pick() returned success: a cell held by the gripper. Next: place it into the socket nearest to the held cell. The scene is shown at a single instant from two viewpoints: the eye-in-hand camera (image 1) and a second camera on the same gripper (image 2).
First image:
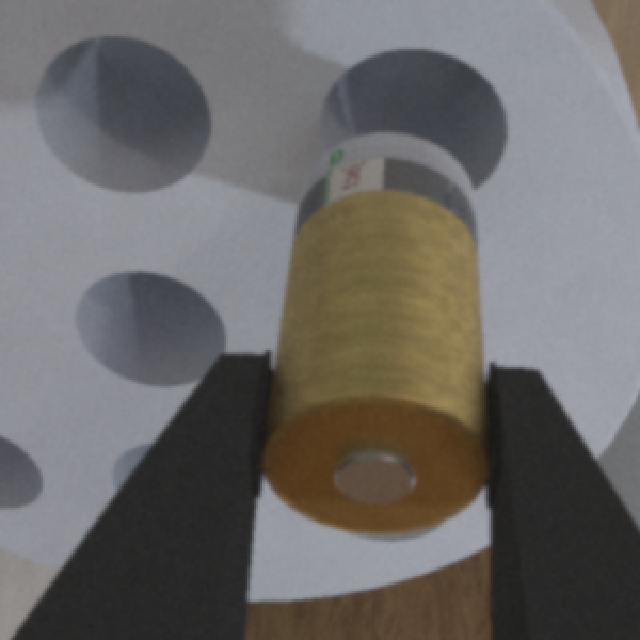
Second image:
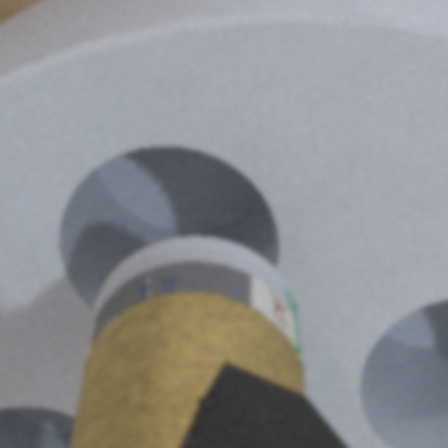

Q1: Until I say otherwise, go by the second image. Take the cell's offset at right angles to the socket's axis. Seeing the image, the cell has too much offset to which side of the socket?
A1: The right

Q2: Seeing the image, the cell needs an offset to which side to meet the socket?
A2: The left

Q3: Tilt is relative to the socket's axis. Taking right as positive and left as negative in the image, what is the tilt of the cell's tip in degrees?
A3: -2°

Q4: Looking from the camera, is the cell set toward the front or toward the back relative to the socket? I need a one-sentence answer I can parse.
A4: It is set toward the back.

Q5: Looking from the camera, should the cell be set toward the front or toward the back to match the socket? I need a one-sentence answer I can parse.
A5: It should be set toward the front.
